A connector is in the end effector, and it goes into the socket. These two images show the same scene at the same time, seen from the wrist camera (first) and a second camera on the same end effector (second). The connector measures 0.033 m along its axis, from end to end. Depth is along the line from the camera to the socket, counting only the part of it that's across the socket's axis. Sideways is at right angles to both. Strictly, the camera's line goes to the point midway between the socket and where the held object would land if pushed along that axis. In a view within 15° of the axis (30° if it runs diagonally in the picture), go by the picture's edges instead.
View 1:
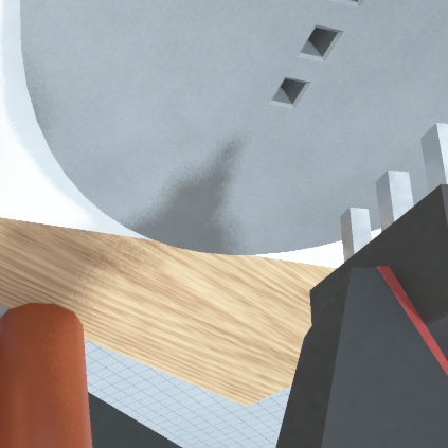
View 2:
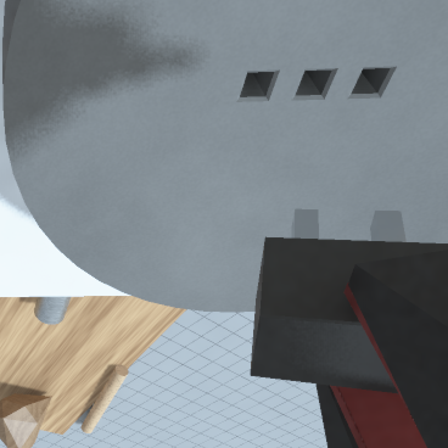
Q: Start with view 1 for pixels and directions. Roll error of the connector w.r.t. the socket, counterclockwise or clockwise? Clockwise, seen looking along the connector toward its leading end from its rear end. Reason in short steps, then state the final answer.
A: Across its leading end, its midline runs from (381, 176) to (402, 178)
Matched to the socket, that would run from (382, 175) to (400, 179)
So it's rolled about 11° counterclockwise
Answer: counterclockwise
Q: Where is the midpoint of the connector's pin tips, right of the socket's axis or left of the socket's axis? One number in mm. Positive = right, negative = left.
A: -2.6
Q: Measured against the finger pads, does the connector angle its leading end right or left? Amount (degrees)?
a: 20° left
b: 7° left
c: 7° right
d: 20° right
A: c
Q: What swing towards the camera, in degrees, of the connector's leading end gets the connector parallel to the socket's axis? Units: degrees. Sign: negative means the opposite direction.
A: -7
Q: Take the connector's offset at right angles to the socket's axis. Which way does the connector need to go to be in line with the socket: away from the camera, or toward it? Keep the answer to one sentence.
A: It needs to go toward the camera.
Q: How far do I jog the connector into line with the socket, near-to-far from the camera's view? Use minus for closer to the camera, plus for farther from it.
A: -1.4 mm
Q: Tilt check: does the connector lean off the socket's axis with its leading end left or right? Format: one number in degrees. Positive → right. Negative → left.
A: 18
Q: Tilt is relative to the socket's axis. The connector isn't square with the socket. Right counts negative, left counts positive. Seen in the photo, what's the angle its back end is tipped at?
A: 18°
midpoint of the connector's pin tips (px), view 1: (391, 177)
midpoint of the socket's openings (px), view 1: (319, 44)
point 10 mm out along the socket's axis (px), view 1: (335, 65)
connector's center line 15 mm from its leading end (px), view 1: (401, 251)
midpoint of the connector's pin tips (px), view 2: (385, 219)
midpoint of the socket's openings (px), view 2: (314, 84)
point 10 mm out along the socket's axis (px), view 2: (330, 109)
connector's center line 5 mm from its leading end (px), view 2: (387, 237)
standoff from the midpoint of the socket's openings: 44.9 mm
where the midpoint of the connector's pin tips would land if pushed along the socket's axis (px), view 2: (300, 84)
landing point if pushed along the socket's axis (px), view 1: (311, 56)
